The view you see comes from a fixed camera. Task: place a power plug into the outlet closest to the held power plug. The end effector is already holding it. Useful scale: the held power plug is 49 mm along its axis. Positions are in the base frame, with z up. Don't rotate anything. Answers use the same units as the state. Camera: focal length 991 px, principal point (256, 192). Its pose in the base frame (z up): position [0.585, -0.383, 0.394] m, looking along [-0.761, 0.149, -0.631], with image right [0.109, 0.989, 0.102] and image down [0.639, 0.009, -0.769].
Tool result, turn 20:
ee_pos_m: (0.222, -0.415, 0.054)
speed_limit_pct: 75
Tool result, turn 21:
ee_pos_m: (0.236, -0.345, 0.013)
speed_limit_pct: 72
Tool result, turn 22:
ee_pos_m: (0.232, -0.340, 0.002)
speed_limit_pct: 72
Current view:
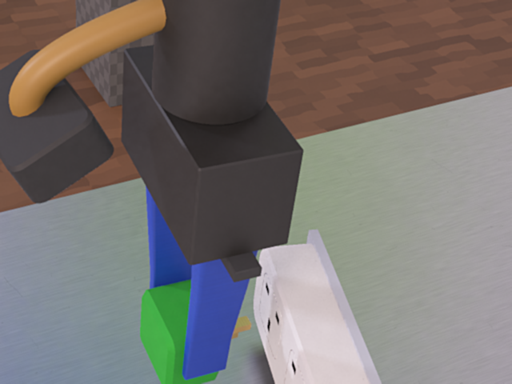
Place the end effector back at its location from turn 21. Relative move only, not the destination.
(0.004, -0.005, 0.011)

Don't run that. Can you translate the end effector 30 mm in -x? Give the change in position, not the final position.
(-0.030, 0.000, 0.000)
